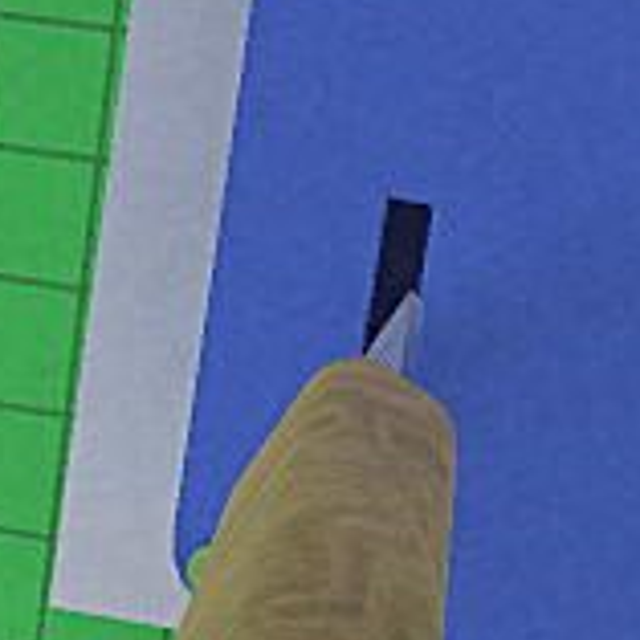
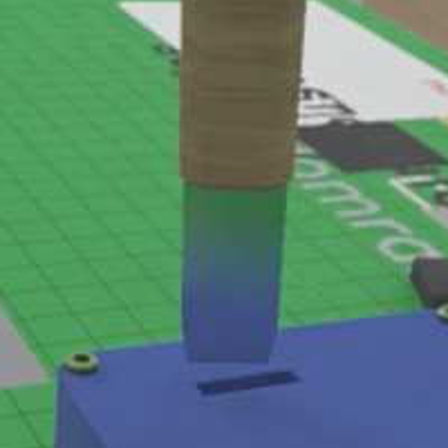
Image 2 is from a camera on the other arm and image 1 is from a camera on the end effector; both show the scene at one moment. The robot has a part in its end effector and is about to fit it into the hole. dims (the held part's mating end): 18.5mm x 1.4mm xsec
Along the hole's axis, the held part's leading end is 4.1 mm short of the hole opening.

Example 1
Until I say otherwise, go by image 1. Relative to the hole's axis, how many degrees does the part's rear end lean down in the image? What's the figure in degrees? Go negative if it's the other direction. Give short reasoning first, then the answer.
Tip at [369, 355]
50 mm back along its center line: [329, 526]
If it were straight, that would be at [352, 475]
The difference has a component of 53.0 px down in the image
At about 12.7 px/mm, that's 53.0 / 12.7 = 4.2 mm
Its rear end leans asin(4.2 / 50) = 5° that way, so its tip points up in the image
Answer: 5
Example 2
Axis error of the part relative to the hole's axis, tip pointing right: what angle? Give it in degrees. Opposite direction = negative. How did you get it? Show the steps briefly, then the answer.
Tip at [369, 355]
50 mm back along its center line: [329, 526]
If it were straight, that would be at [352, 475]
The difference has a component of 20.7 px left
At about 13.08 px/mm, that's 20.7 / 13.08 = 1.6 mm
Its rear end leans asin(1.6 / 50) = 2° that way, so its tip points right
Answer: 2
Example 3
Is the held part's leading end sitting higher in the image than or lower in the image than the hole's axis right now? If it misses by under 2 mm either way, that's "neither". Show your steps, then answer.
Tip at [369, 355], hole at [393, 307]
Gap along the axis ≈ 4.1 mm
Pushed straight in, it lands at [370, 347]
Its miss has a component of 41.1 px down in the image
Scale that way ≈ 9.72 px/mm
Offset = 41.1 / 9.72 = 4.2 mm
Answer: Lower
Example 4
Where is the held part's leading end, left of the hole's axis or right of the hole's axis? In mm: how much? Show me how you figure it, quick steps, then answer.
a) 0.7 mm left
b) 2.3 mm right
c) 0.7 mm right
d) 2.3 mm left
Tip at [369, 355], hole at [393, 307]
Gap along the axis ≈ 4.1 mm
Pushed straight in, it lands at [370, 347]
Its miss has a component of 22.2 px left
Scale that way ≈ 9.84 px/mm
Offset = 22.2 / 9.84 = 2.3 mm
Answer: d
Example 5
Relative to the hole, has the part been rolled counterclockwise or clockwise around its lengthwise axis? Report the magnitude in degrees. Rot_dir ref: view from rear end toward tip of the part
Clockwise, 25°
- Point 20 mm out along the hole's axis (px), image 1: [390, 342]
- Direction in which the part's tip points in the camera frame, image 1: [0.21, -0.35, 0.91]
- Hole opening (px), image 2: [249, 381]
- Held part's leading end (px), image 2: [227, 362]
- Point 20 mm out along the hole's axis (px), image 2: [263, 289]
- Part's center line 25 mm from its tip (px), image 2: [232, 242]
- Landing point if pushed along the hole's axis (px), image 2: [225, 380]
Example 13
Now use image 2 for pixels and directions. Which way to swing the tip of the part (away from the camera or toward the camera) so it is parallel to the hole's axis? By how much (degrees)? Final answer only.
Toward, 2°
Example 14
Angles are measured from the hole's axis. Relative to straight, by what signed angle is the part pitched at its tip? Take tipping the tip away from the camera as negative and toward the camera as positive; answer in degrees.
-2°
